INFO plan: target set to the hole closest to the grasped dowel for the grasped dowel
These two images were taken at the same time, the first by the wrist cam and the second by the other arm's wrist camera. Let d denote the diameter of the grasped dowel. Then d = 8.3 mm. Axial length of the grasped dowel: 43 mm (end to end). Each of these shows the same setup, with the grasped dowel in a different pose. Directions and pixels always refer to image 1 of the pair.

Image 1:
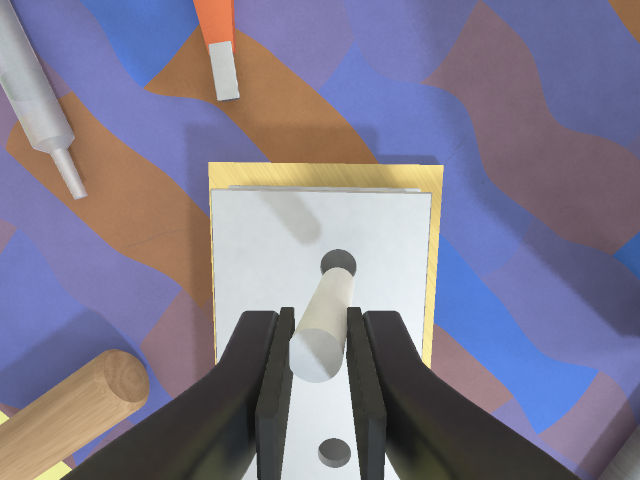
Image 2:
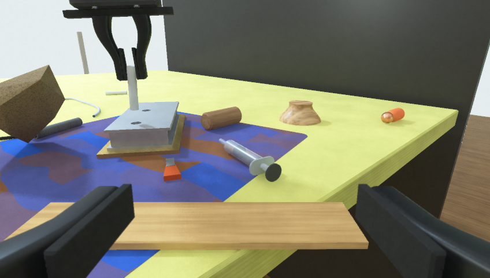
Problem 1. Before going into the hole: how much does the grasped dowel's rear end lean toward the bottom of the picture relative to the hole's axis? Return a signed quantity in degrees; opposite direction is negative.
-2
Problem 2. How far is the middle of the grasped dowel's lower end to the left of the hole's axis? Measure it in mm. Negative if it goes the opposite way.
-0.1
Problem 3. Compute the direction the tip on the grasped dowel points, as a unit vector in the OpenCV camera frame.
[0.12, -0.13, 0.98]

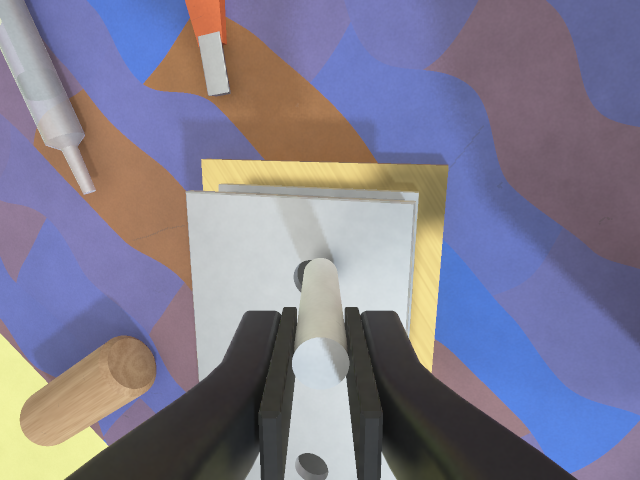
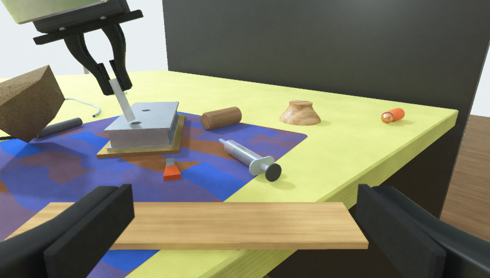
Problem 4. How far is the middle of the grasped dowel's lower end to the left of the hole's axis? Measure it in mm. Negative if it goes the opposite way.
-3.4
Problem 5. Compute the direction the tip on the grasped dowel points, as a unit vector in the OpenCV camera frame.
[0.00, -0.22, 0.98]

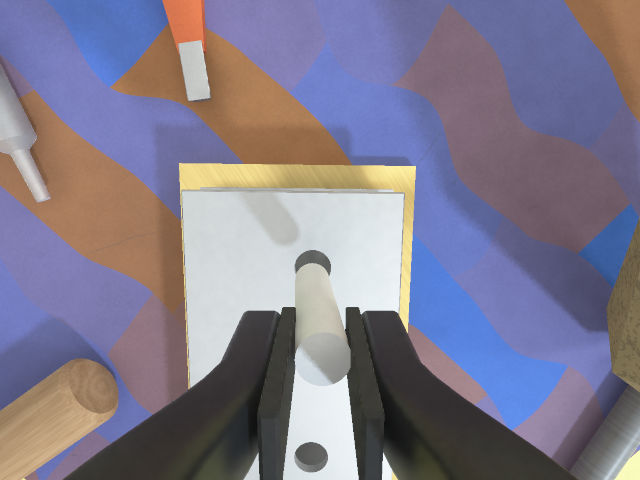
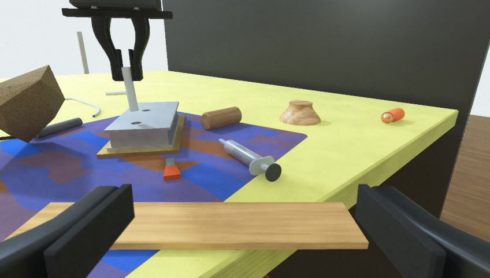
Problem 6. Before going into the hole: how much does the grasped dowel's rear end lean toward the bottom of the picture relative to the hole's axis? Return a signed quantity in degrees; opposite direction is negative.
0
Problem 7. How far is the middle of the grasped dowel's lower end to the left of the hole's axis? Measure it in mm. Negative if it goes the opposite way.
-0.1
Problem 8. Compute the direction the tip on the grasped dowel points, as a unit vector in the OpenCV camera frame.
[-0.06, -0.17, 0.98]

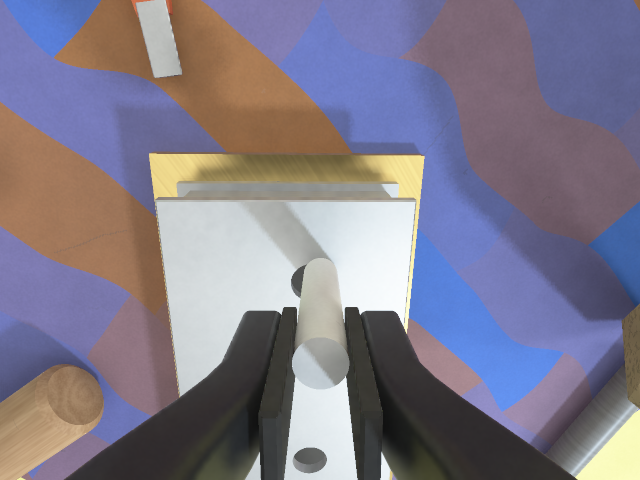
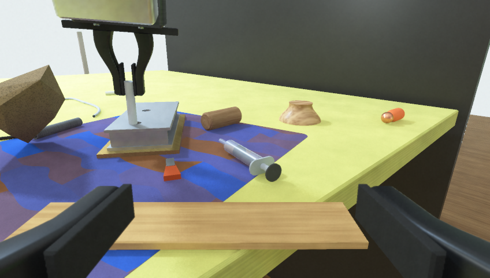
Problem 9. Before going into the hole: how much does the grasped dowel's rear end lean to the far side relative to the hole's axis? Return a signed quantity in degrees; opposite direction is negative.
-8
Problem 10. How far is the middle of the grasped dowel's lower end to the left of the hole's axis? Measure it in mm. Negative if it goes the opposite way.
-2.5
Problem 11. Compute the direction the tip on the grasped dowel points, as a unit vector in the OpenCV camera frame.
[0.00, -0.22, 0.98]

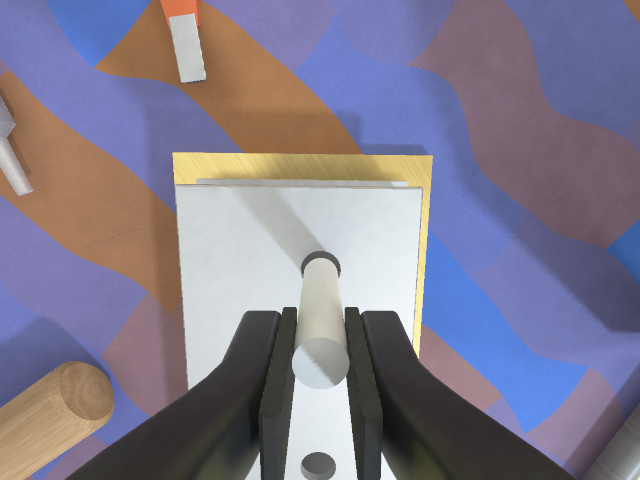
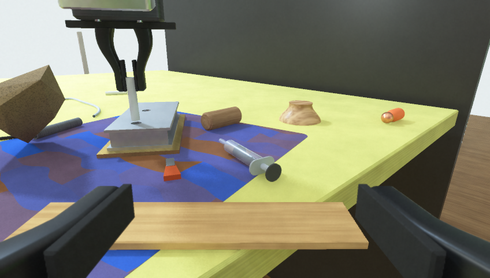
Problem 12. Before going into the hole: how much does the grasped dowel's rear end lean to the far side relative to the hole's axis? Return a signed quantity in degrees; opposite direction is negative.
0
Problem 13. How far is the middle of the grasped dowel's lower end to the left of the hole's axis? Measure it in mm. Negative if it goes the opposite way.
0.0
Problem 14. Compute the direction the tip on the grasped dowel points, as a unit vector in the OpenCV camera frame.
[0.00, -0.22, 0.98]
